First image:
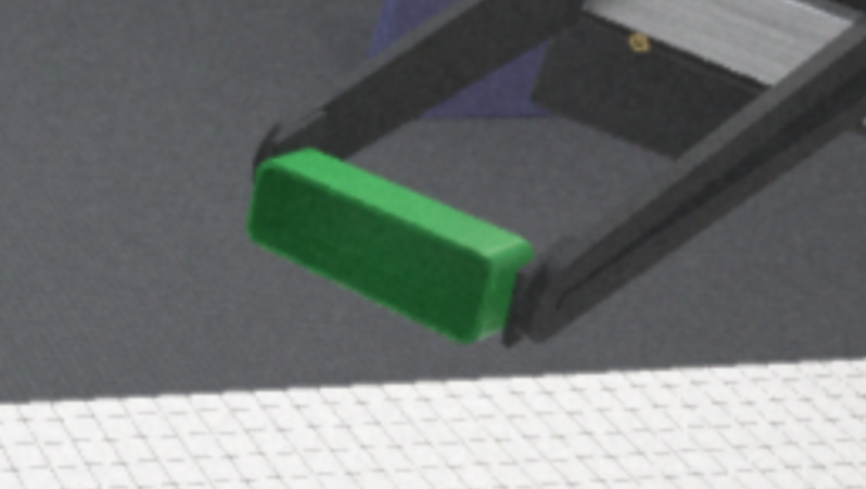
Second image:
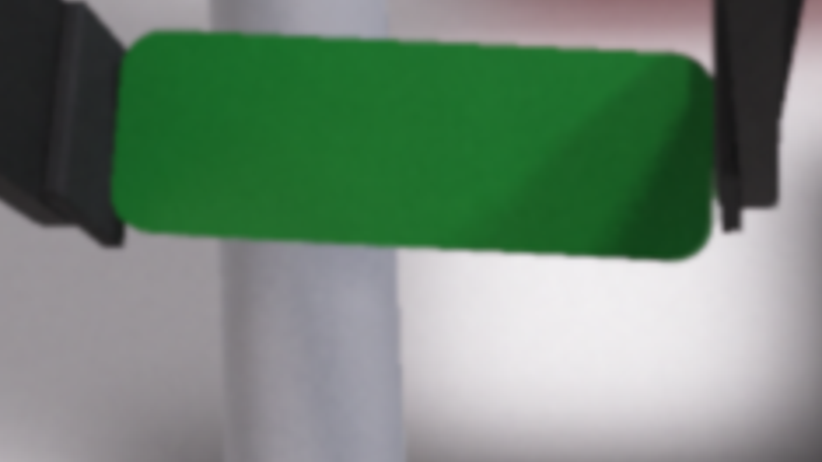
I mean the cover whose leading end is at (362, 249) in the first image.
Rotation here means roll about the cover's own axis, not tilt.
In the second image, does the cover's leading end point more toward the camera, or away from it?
Away
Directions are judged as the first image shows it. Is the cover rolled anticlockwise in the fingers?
Yes
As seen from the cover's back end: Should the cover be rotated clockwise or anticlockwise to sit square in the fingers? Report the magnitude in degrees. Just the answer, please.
5 deg anticlockwise
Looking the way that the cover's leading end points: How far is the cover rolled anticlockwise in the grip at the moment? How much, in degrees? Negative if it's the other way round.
-5
